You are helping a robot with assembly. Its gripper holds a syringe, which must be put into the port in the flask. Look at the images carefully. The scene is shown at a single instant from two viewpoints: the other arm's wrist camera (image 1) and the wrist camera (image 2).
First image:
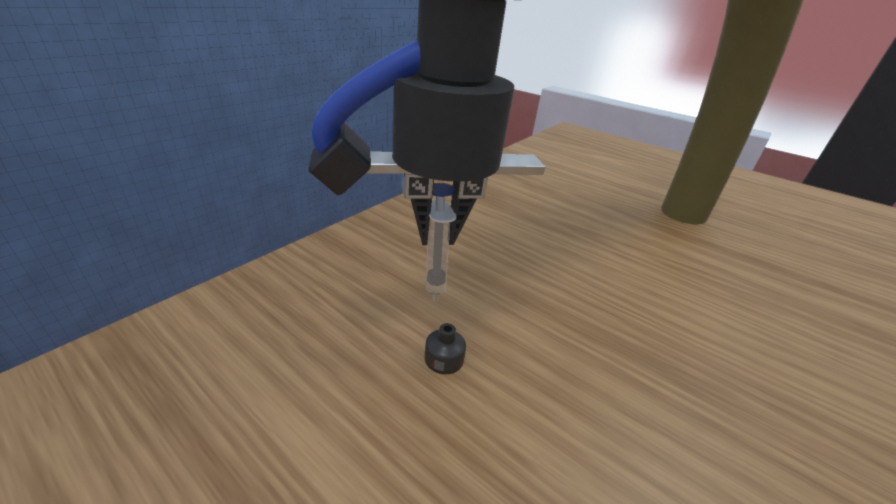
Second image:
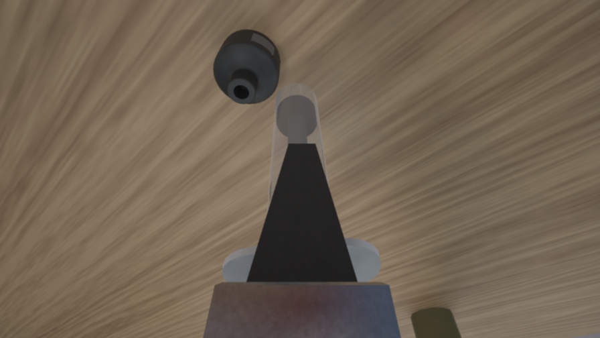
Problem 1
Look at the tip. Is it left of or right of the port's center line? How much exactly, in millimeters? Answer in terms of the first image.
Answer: 11.6 mm left

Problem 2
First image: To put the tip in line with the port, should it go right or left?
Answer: right

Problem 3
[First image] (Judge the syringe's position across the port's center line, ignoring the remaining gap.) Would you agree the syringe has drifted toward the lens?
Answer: No

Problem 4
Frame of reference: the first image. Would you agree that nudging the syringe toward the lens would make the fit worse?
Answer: No

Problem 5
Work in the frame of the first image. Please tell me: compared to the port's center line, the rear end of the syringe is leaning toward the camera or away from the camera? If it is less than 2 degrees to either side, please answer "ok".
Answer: ok

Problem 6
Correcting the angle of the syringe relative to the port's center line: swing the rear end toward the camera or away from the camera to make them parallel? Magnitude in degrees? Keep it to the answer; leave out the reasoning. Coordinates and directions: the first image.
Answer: 1 degree toward
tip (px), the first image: (435, 300)
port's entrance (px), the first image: (447, 328)
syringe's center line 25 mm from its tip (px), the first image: (436, 273)
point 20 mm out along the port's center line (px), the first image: (450, 308)
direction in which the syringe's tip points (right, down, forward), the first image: [-0.04, 0.83, 0.55]
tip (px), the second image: (295, 87)
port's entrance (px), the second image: (241, 92)
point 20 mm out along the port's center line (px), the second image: (233, 118)
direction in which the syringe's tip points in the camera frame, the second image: [-0.03, -0.67, 0.74]
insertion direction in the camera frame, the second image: [-0.01, -0.69, 0.72]
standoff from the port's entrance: 7.2 mm
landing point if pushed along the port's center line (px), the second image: (295, 79)
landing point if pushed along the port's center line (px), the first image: (434, 307)

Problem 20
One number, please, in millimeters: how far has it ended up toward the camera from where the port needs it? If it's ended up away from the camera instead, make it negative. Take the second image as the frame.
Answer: +11.2 mm

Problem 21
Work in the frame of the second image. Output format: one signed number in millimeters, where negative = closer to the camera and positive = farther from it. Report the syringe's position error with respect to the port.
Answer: -11.2

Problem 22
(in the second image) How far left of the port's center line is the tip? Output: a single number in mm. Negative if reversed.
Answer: -21.6
